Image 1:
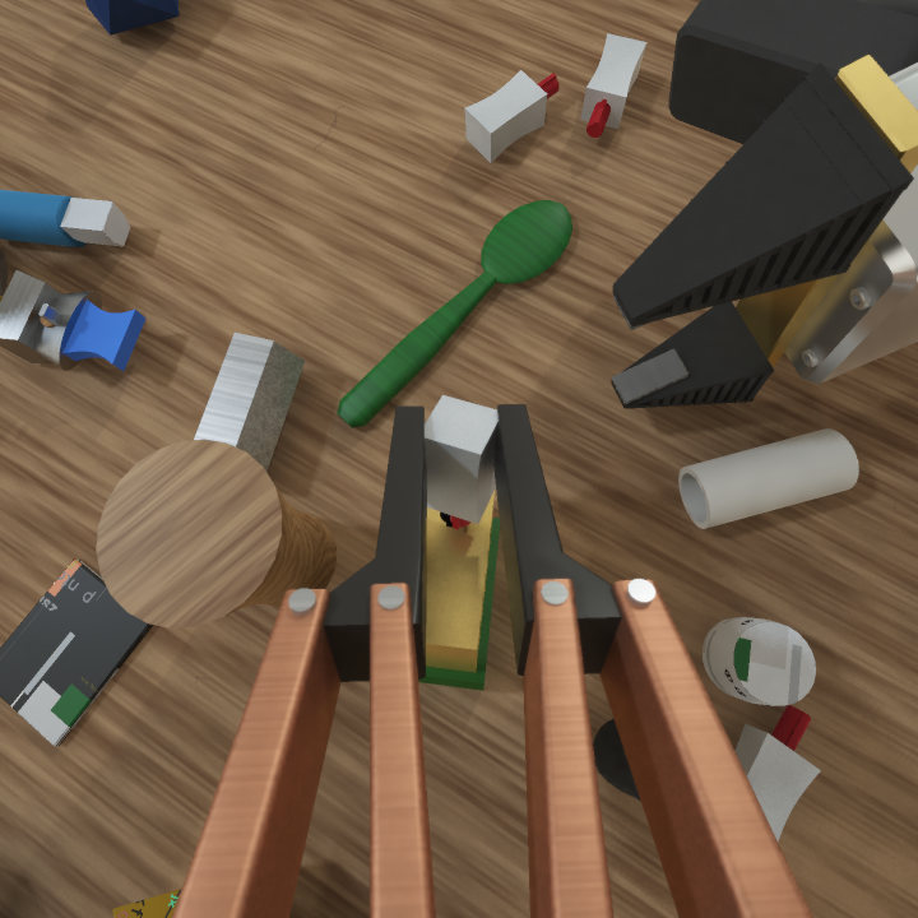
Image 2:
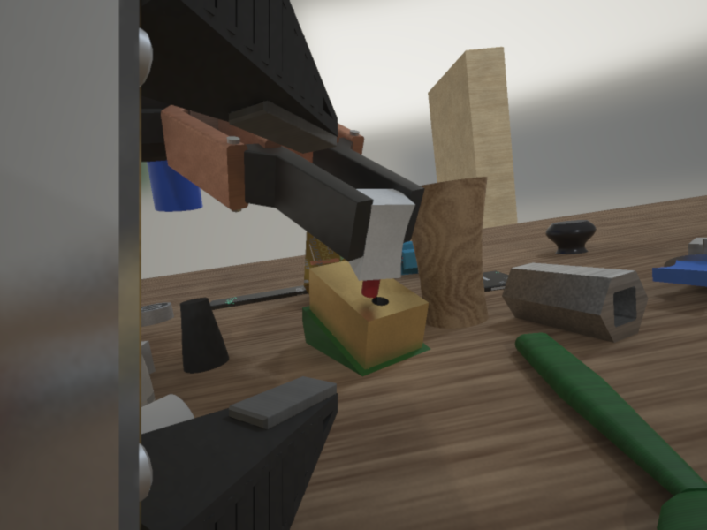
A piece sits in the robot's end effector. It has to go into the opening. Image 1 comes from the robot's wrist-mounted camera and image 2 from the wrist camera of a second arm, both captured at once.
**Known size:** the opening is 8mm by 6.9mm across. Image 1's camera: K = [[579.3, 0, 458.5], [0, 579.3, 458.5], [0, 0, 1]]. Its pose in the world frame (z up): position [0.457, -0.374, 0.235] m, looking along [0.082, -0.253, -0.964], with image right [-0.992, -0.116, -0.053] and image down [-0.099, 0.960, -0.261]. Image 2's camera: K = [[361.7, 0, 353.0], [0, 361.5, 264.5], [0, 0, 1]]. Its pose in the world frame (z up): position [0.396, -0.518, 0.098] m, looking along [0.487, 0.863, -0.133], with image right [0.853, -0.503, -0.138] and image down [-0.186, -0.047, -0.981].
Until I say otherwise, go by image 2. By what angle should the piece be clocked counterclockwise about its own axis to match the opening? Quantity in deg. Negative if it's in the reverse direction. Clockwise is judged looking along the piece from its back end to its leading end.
15
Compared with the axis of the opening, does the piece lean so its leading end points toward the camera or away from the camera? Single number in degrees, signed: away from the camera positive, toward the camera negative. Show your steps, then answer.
Leading end at (369, 293)
30 mm back along its center line: (380, 222)
If it were straight, that would be at (374, 219)
The difference has a component of 2.0 px toward the camera
At about 0.87 px/mm, that's 2.0 / 0.87 = 2.3 mm
Its back end leans asin(2.3 / 30) = 4° that way, so its leading end points away from the camera
Answer: 4
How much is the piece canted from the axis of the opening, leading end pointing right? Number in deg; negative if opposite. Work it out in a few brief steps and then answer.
Leading end at (369, 293)
30 mm back along its center line: (380, 222)
If it were straight, that would be at (374, 219)
The difference has a component of 5.8 px right
At about 2.86 px/mm, that's 5.8 / 2.86 = 2.0 mm
Its back end leans asin(2.0 / 30) = 4° that way, so its leading end points left
Answer: -4
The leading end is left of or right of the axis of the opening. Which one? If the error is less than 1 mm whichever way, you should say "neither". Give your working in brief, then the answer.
Leading end at (369, 293), opening at (380, 301)
Gap along the axis ≈ 3.0 mm
Pushed straight in, it lands at (369, 300)
Its miss has a component of 11.2 px left
Scale that way ≈ 2.56 px/mm
Offset = 11.2 / 2.56 = 4.4 mm
Answer: left
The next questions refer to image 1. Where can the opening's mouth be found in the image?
(451, 513)
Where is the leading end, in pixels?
(461, 518)
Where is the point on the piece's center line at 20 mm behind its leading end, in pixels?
(461, 474)
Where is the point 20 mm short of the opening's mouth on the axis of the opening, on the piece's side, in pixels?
(449, 476)
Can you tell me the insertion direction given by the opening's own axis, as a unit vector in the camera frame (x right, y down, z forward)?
[0.01, 0.57, 0.82]
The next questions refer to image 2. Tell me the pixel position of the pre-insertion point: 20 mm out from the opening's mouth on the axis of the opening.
(384, 254)
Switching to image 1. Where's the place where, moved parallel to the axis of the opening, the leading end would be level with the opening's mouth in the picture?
(461, 522)
